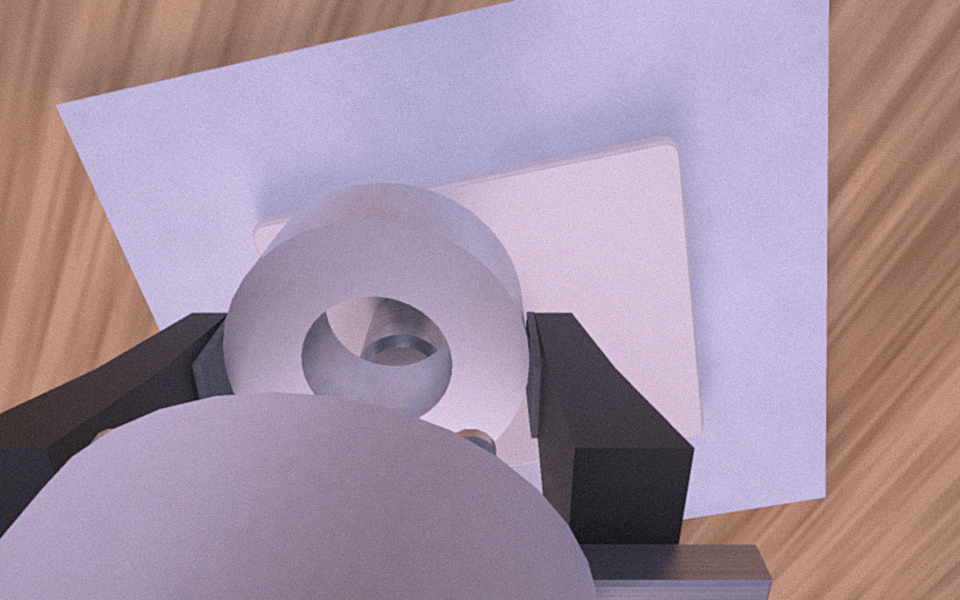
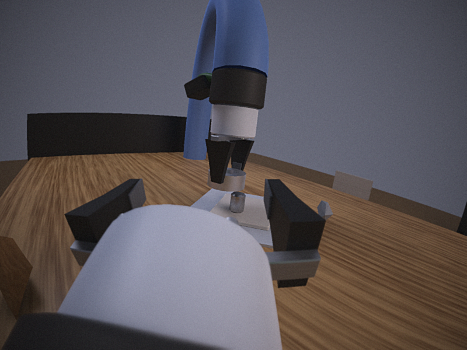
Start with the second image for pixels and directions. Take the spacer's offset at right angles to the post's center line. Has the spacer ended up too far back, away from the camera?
Yes

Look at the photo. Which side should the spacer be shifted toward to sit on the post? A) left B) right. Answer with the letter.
B

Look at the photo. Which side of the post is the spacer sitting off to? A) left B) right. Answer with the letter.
A

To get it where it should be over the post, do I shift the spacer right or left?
right
